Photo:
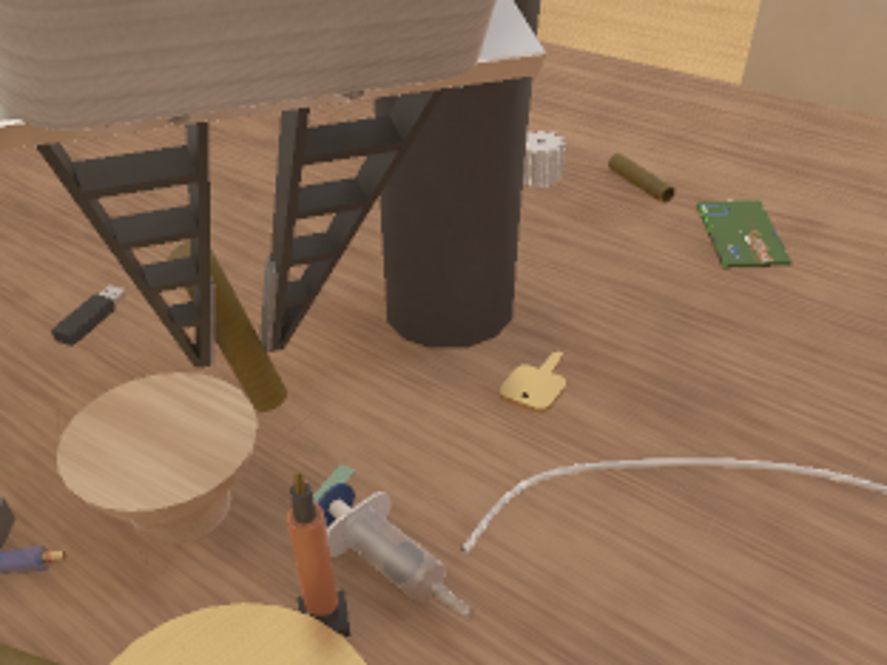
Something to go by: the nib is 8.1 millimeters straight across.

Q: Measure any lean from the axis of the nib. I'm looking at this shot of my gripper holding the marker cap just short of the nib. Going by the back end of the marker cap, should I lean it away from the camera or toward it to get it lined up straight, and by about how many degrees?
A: Toward the camera, 4°
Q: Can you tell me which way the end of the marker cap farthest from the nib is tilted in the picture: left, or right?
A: Left
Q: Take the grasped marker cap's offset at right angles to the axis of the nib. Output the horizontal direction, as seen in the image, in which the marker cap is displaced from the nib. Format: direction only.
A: left
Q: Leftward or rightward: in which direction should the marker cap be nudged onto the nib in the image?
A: Rightward
